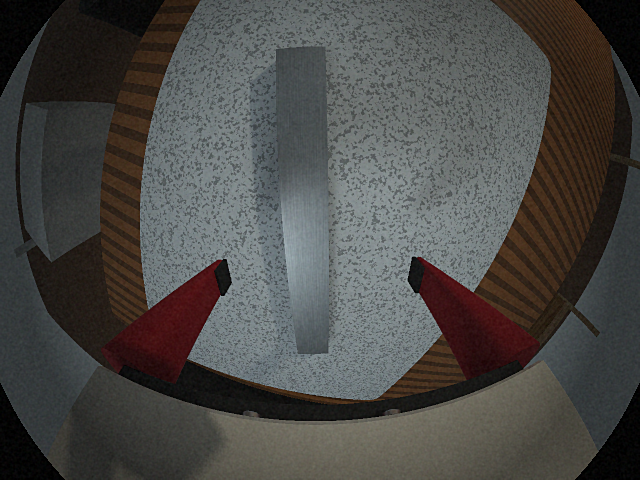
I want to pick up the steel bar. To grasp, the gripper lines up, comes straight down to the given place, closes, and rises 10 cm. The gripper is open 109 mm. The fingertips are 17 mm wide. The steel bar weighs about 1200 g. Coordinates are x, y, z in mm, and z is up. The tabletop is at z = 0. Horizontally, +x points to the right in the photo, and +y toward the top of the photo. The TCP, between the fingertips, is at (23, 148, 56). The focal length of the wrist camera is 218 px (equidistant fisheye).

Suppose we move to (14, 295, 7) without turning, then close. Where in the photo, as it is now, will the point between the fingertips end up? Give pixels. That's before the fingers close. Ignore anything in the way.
(305, 46)

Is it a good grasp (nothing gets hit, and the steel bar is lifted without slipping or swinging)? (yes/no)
no

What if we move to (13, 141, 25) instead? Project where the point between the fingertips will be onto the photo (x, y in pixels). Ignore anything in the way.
(304, 257)

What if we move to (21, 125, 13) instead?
(316, 268)

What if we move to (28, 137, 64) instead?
(328, 295)

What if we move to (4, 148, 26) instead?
(291, 249)

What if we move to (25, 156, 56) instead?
(323, 258)

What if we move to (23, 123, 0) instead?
(319, 262)

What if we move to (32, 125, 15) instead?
(330, 269)

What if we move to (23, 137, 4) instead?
(319, 249)
